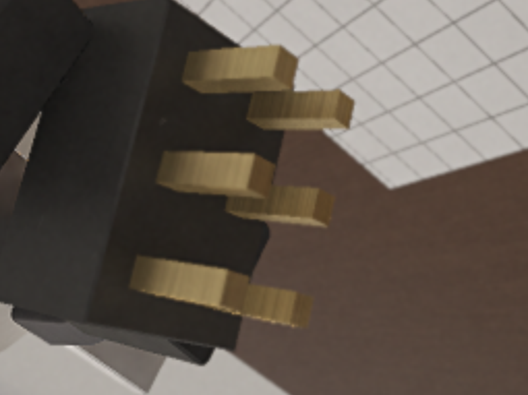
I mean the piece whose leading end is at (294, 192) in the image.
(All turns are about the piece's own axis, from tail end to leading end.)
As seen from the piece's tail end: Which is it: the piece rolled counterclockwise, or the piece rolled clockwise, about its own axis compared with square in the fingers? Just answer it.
Clockwise
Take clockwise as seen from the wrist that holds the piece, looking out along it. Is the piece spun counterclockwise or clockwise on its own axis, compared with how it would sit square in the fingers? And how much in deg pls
20° clockwise
